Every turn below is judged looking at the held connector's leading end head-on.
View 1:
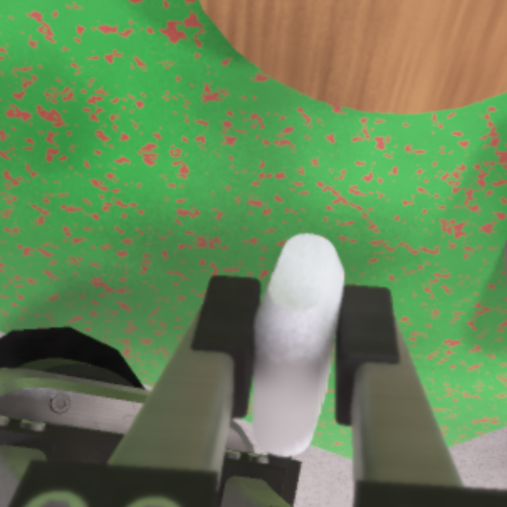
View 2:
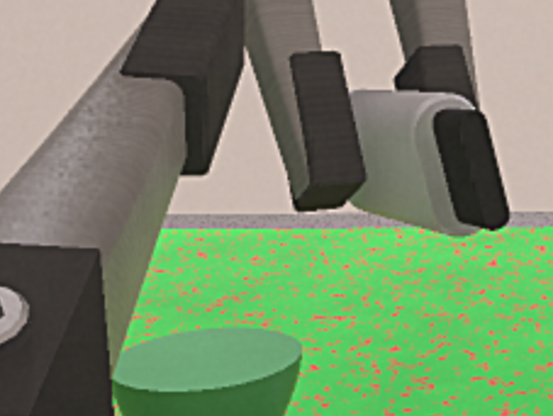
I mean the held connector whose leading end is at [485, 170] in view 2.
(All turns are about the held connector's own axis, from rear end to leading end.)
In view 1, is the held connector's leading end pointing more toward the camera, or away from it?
Away

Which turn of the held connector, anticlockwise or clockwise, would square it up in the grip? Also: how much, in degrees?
13 deg clockwise
